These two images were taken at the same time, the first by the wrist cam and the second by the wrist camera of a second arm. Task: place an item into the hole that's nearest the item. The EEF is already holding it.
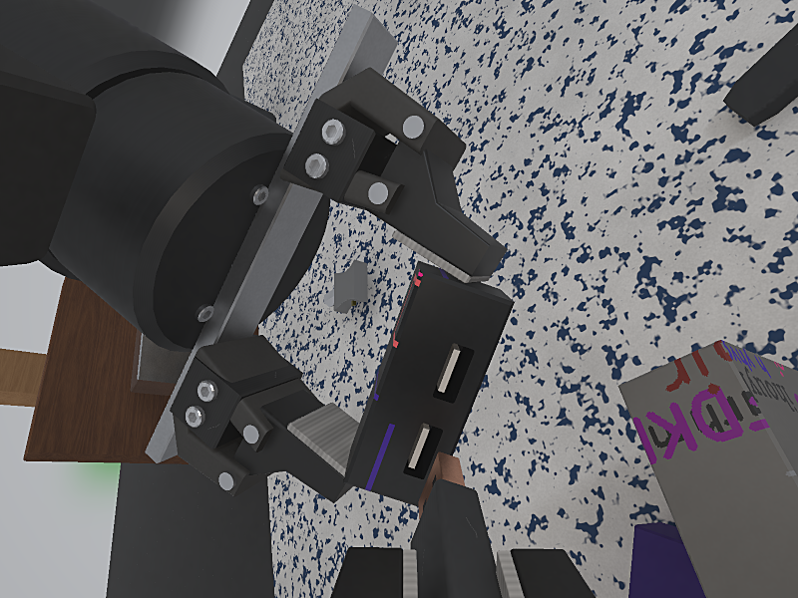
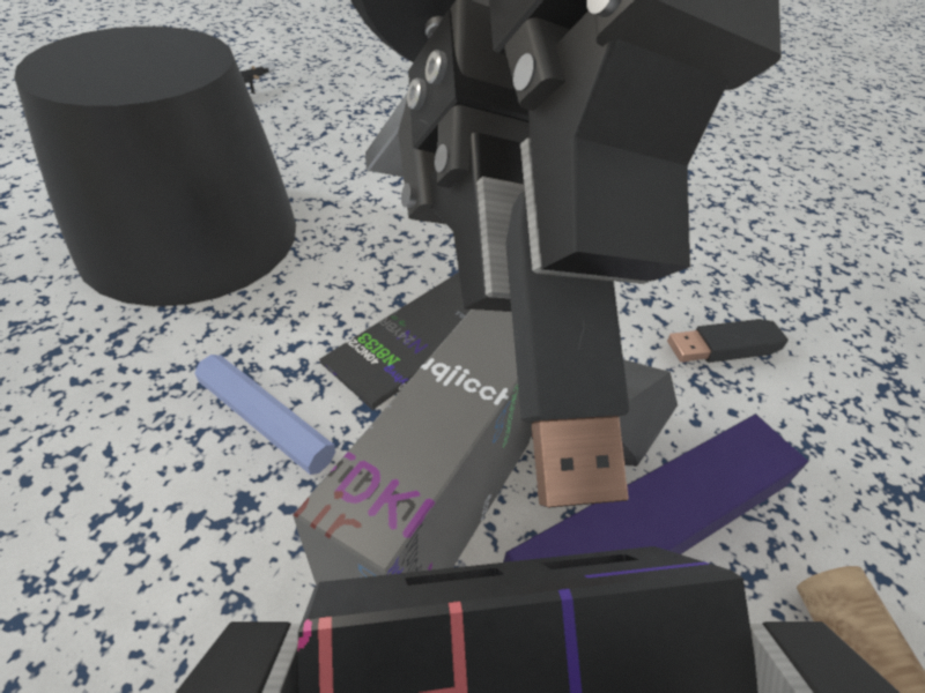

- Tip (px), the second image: [583, 503]
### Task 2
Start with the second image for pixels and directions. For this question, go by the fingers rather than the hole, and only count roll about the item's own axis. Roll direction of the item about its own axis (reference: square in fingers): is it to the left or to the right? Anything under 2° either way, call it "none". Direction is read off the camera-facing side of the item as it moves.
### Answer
Left
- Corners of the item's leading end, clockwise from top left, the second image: [538, 505], [616, 498], [629, 500], [548, 508]
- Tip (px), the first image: [438, 480]
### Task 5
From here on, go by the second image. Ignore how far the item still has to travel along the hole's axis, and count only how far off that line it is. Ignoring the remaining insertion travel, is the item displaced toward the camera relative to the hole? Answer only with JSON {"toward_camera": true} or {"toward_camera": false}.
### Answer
{"toward_camera": false}
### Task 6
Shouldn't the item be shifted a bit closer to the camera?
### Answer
Yes
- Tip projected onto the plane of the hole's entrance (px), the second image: [588, 556]
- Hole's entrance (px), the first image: [422, 451]
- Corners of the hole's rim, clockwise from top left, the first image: [422, 422], [443, 429], [423, 480], [402, 473]
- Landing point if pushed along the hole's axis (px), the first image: [436, 461]
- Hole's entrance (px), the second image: [589, 561]
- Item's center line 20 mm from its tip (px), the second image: [569, 365]
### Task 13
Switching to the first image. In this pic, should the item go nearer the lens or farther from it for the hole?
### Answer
Nearer
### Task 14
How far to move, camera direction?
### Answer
2.6 mm toward the camera.
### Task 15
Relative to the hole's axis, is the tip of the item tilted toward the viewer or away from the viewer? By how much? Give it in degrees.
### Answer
0°
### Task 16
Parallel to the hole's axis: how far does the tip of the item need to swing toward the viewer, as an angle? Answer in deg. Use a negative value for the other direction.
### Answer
0
